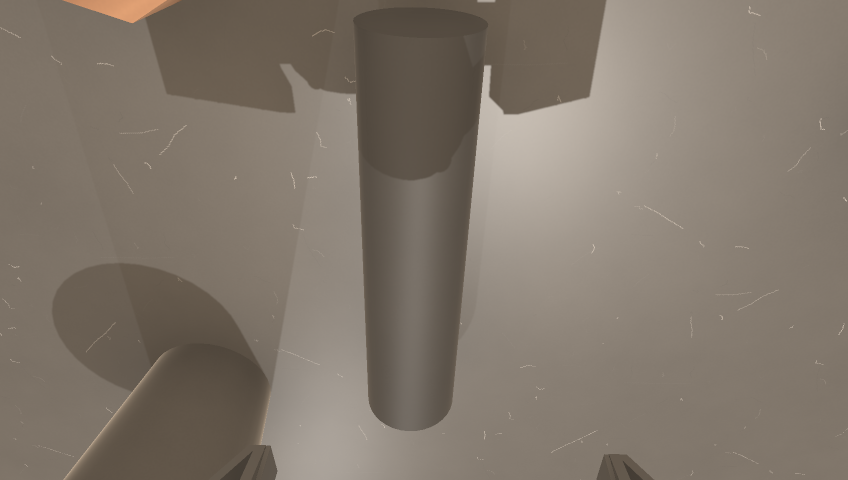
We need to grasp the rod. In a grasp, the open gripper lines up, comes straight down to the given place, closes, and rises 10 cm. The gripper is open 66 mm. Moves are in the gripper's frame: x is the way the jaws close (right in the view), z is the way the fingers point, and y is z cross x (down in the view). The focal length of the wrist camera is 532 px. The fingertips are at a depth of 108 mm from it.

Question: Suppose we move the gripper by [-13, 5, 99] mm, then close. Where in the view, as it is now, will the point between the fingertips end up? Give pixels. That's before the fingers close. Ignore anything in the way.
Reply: [403, 220]

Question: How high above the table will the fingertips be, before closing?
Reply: 9 mm

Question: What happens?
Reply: It's held firmly, and lifts cleanly.

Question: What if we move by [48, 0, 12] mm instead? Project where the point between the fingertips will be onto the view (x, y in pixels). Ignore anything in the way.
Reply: [652, 416]

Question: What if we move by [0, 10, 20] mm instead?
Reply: [436, 410]

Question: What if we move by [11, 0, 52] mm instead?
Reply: [478, 297]

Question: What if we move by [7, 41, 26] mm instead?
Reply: [459, 464]

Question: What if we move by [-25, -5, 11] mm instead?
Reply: [319, 397]

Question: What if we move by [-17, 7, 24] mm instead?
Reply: [368, 391]

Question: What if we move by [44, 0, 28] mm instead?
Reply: [618, 364]
